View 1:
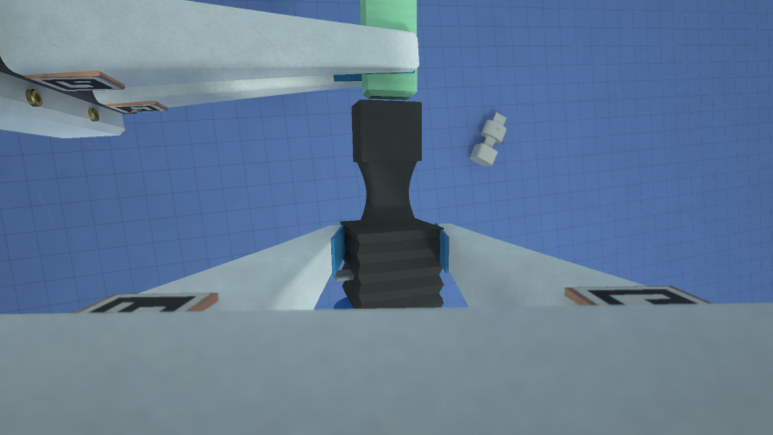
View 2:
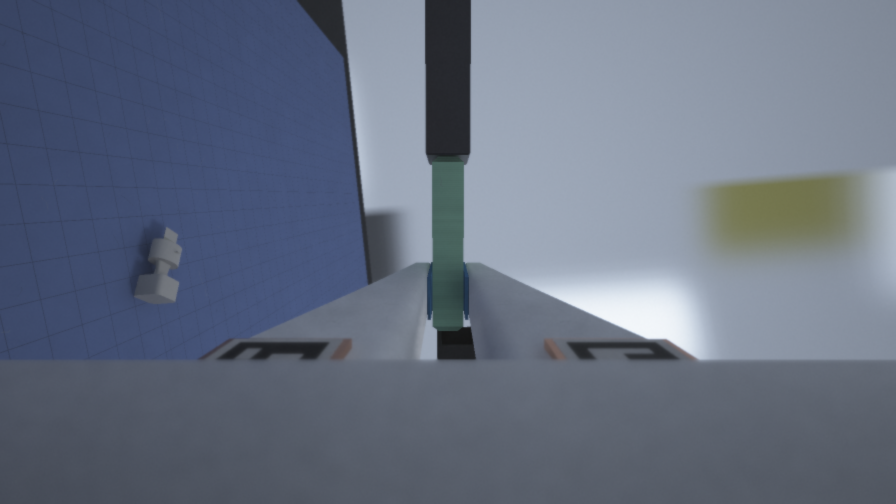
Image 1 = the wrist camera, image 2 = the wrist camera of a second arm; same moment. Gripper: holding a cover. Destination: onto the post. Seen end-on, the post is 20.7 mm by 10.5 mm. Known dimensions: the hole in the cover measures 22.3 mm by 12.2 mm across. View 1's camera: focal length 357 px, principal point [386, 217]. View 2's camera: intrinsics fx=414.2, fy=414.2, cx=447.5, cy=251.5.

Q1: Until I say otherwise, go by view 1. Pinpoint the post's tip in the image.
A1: [389, 97]
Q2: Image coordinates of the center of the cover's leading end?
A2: [385, 104]
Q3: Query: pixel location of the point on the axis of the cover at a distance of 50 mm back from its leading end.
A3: [388, 225]
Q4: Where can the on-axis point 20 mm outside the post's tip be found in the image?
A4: [390, 146]
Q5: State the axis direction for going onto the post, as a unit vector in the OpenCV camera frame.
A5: [-0.02, -0.99, -0.14]
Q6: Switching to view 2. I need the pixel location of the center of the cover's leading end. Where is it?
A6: [458, 335]
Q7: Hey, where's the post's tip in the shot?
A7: [447, 324]
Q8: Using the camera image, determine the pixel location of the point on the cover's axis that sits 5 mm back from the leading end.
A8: [458, 349]
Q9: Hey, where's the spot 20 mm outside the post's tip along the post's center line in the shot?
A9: [447, 378]
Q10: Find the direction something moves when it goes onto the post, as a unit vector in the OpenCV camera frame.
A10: [0.00, -1.00, -0.07]
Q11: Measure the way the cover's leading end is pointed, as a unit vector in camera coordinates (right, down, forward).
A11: [0.00, -1.00, -0.07]
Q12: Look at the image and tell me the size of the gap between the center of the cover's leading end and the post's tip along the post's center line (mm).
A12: 3.2 mm
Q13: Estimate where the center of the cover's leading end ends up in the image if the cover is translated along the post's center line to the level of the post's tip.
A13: [458, 326]
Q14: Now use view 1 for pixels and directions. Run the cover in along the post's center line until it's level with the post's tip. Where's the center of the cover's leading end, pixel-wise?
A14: [385, 95]
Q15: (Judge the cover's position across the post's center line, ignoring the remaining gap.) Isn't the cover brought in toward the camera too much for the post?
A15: Yes
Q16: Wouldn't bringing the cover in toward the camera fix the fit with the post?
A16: No
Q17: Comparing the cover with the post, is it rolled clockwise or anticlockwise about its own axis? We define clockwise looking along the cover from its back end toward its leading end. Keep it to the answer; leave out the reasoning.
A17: Clockwise
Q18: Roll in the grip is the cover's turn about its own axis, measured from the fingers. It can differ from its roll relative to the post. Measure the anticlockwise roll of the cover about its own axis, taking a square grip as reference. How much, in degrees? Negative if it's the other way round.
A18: -18
